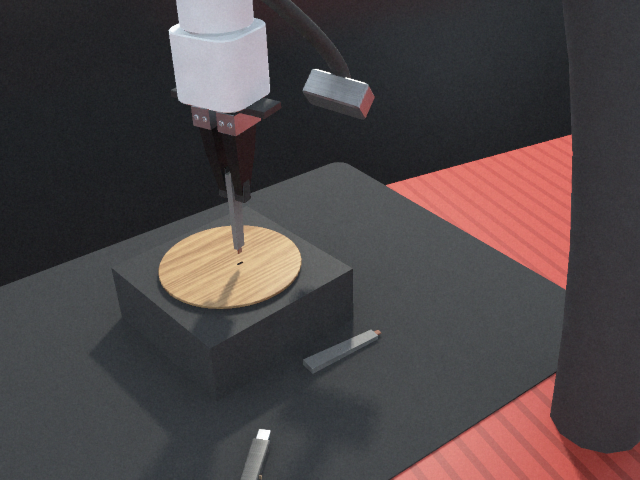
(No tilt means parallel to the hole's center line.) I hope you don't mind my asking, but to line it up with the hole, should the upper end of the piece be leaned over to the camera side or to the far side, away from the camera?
Camera side
